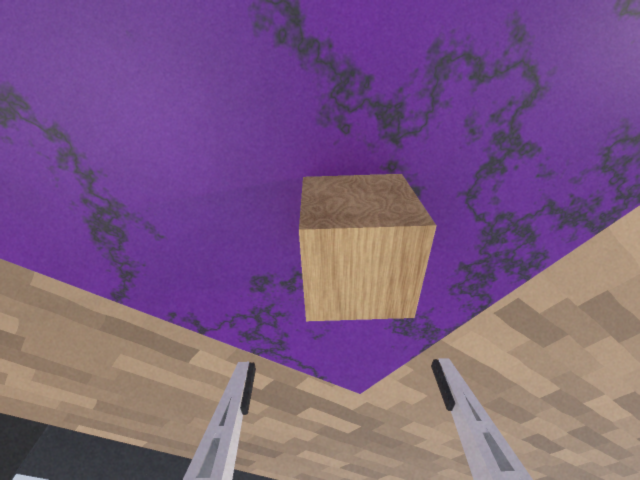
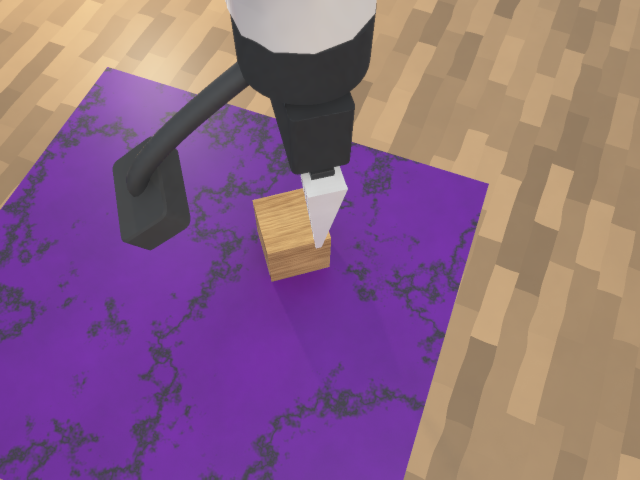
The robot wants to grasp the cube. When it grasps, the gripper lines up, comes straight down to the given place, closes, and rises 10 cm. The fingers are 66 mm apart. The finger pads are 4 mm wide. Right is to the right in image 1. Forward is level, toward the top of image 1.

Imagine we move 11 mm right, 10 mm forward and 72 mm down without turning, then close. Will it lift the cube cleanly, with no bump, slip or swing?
Yes.

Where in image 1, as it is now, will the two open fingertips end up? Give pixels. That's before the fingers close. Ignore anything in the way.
[294, 234] and [412, 233]

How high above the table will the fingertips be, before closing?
18 mm
